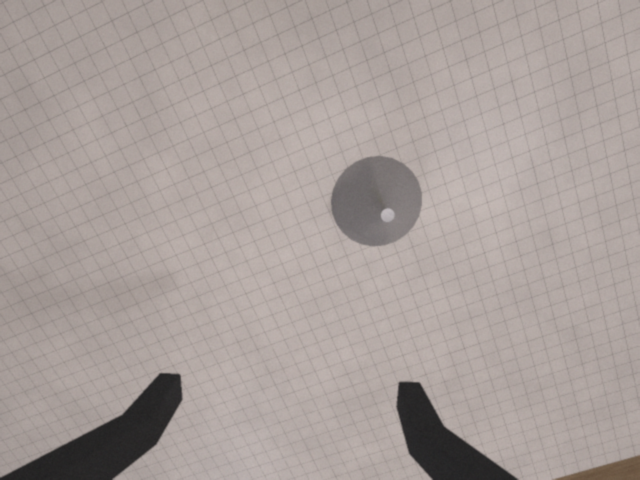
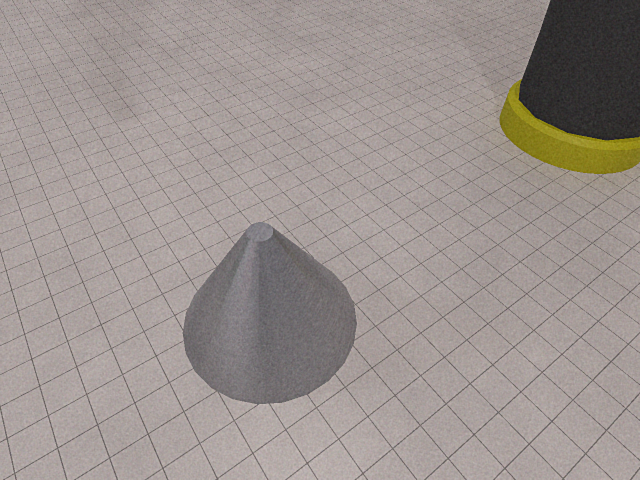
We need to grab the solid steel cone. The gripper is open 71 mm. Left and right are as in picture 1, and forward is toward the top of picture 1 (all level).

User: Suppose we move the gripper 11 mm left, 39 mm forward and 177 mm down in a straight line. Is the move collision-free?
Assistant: No.
